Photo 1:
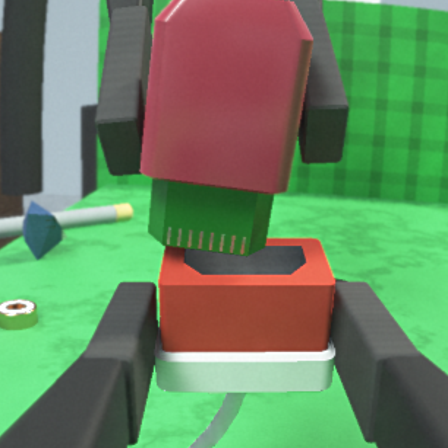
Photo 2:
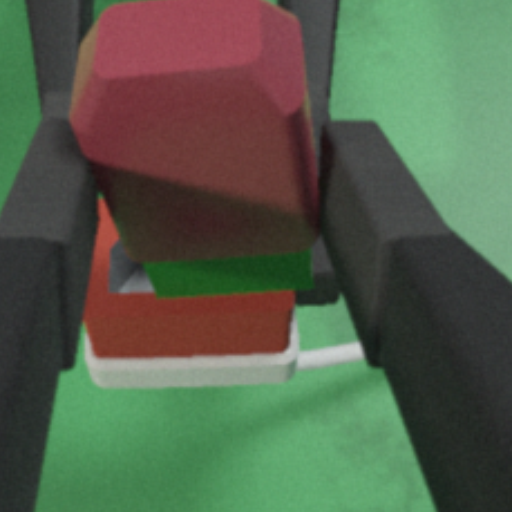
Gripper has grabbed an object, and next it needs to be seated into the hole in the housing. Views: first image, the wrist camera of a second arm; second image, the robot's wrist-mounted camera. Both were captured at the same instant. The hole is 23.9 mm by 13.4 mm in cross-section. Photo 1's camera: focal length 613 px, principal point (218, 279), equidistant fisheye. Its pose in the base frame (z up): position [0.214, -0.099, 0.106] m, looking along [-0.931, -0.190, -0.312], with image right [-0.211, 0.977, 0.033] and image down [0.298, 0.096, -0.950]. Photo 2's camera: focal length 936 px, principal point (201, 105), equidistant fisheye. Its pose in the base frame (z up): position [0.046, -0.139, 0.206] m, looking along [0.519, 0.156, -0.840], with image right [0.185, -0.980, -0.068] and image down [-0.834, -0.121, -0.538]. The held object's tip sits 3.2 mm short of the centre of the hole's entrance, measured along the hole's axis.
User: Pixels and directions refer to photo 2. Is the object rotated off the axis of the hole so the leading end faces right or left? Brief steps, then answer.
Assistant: Leading end at (234, 258)
30 mm back along its center line: (202, 132)
If it were straight, that would be at (232, 131)
The difference has a component of 29.9 px left
At about 7.98 px/mm, that's 29.9 / 7.98 = 3.7 mm
Its tail end leans asin(3.7 / 30) = 7° that way, so its leading end points right
Answer: right
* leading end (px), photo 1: (206, 238)
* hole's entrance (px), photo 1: (245, 259)
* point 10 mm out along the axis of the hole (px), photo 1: (246, 211)
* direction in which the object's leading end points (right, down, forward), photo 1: [-0.13, 0.88, 0.45]
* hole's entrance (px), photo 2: (185, 253)
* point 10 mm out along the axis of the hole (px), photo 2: (182, 217)
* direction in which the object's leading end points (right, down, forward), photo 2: [0.16, 0.65, 0.74]
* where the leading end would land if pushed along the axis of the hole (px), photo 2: (235, 269)
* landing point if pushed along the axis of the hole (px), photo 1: (206, 252)

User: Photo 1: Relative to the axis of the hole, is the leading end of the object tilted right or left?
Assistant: left

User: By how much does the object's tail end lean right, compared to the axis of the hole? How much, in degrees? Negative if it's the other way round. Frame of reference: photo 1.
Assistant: 7
